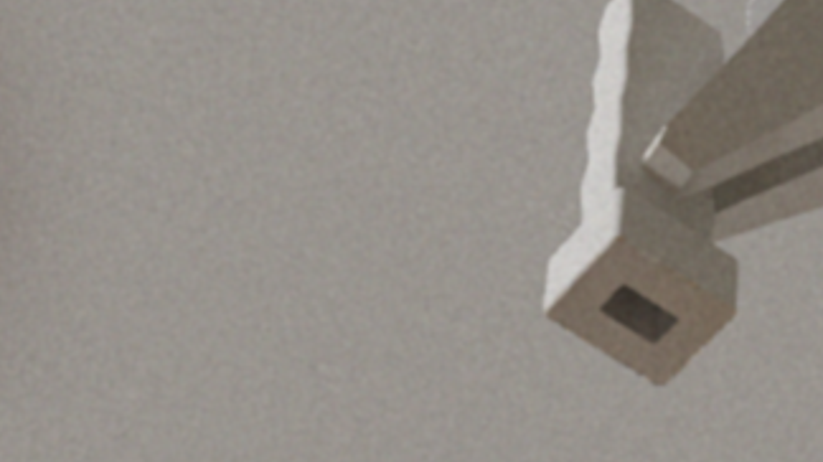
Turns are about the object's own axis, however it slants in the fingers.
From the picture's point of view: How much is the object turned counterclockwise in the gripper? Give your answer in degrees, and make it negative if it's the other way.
-7
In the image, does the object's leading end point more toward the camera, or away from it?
Toward
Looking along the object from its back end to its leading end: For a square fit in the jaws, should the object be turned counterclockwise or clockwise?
Clockwise
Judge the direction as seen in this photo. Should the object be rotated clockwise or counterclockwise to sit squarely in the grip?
Counterclockwise
